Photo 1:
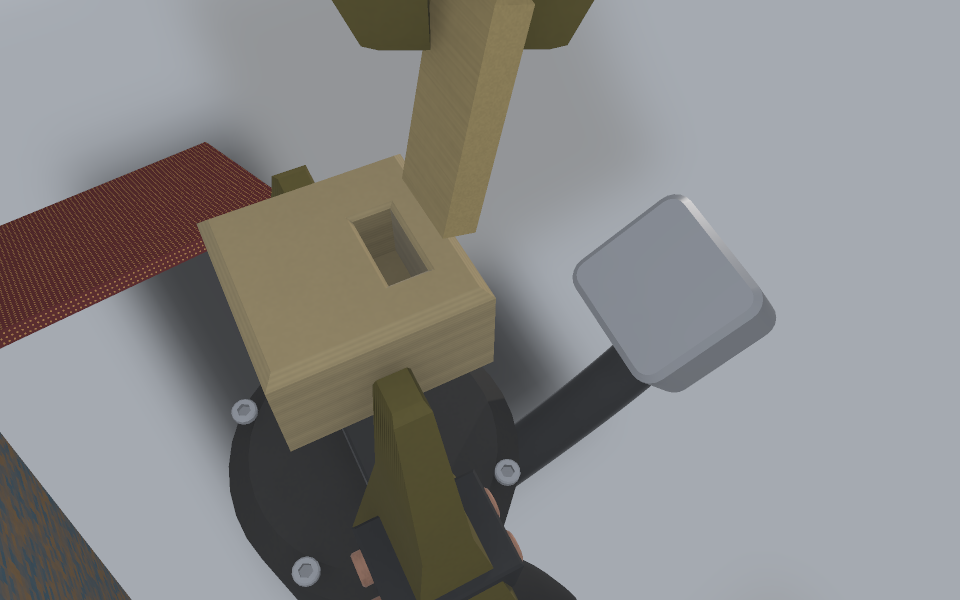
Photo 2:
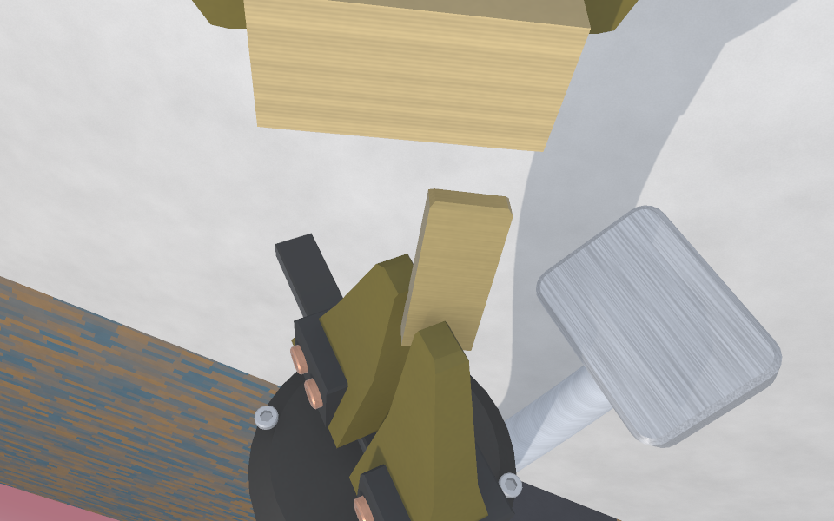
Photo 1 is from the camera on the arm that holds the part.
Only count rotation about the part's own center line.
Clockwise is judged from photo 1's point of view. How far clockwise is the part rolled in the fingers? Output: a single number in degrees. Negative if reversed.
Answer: -27
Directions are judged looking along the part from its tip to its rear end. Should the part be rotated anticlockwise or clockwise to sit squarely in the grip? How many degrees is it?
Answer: 27° anticlockwise
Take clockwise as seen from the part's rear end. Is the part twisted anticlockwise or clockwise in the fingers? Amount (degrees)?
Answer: 27° anticlockwise
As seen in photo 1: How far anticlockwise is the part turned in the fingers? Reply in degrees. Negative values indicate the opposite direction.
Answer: +27
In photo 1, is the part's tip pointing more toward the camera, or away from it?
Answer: away
